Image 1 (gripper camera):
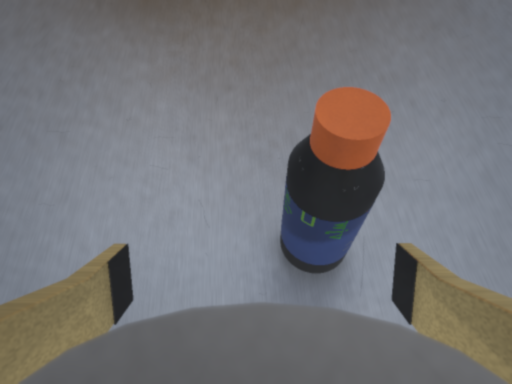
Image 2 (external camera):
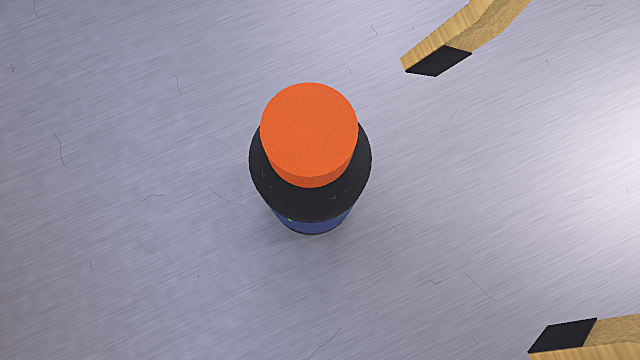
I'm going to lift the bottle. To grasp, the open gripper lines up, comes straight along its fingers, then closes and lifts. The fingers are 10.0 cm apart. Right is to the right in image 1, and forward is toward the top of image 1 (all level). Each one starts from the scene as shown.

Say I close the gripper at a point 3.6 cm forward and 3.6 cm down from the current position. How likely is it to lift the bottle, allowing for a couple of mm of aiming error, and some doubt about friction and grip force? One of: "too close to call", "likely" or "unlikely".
unlikely

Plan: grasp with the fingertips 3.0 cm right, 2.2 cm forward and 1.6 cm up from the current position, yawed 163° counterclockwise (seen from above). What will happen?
It's held firmly, and lifts cleanly.

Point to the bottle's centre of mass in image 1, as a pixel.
[325, 201]

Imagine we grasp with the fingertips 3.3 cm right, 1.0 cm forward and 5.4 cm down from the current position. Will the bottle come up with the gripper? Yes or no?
No

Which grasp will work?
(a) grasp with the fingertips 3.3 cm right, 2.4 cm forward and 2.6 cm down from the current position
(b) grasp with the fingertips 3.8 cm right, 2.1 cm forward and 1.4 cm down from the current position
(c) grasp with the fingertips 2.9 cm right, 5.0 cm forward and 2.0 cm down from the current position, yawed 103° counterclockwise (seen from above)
(c)

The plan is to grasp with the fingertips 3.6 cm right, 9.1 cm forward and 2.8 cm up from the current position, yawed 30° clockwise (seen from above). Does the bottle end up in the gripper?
No

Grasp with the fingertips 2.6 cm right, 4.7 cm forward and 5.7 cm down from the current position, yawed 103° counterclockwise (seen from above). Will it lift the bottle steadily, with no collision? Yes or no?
Yes

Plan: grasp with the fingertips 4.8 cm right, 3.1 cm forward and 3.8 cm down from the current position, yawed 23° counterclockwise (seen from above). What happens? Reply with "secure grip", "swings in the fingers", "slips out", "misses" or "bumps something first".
slips out
